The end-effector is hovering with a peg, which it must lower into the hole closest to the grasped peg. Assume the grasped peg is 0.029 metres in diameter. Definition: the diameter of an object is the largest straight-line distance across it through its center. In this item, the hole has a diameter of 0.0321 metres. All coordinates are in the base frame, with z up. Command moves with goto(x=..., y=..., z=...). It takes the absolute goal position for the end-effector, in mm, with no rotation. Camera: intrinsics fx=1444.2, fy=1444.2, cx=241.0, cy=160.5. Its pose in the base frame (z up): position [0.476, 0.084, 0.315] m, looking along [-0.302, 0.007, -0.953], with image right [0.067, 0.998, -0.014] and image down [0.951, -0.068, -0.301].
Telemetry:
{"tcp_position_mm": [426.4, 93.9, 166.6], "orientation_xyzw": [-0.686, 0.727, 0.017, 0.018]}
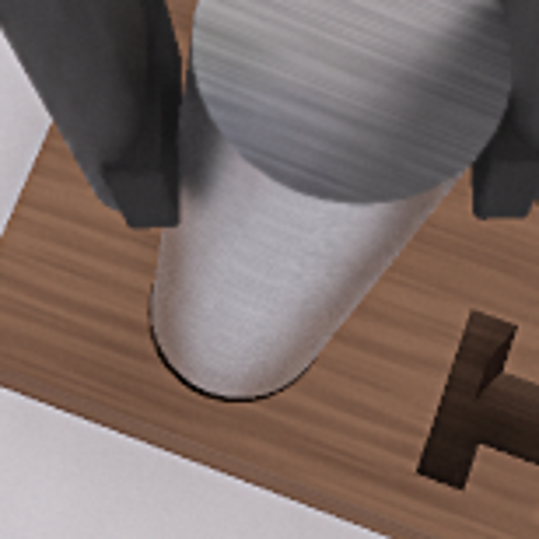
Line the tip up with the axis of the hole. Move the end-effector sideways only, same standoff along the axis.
goto(x=422.9, y=93.5, z=166.6)
